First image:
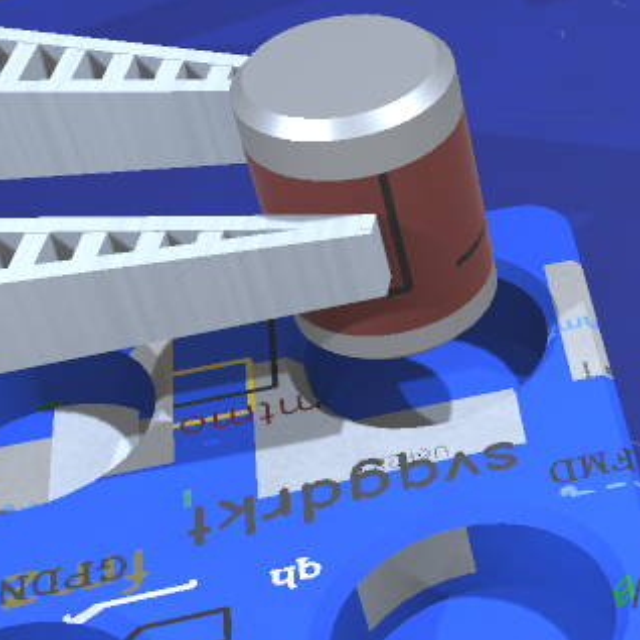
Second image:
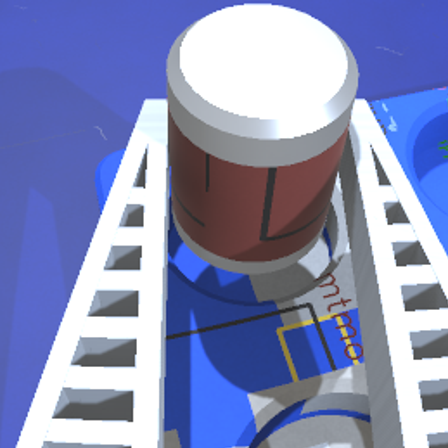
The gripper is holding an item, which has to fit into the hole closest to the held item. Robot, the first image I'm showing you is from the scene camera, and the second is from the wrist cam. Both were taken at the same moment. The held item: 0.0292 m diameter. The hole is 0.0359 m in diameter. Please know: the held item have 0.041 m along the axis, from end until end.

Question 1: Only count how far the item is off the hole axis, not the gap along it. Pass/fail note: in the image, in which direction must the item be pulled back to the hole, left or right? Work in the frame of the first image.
Right
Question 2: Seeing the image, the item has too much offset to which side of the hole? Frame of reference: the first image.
The left
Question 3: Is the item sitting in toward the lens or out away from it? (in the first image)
out
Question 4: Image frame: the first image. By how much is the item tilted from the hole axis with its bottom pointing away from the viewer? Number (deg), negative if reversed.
0
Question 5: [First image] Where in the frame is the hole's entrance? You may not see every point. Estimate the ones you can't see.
[424, 335]
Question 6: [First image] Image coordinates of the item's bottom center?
[398, 302]
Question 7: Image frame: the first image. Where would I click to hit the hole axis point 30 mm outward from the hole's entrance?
[385, 170]
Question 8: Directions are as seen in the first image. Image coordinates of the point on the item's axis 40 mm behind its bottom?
[340, 69]
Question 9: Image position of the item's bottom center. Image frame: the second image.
[248, 213]
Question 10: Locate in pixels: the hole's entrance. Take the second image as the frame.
[251, 218]
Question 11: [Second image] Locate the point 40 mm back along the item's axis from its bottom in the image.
[263, 59]
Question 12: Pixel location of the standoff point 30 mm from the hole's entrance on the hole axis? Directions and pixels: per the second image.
[261, 117]
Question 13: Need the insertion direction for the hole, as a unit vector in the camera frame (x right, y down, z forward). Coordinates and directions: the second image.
[0.00, 0.71, 0.71]
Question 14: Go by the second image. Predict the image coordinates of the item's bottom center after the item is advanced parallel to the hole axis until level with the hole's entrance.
[247, 230]
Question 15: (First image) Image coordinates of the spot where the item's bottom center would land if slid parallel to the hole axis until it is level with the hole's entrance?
[405, 331]
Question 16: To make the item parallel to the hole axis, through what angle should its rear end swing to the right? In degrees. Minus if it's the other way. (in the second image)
0
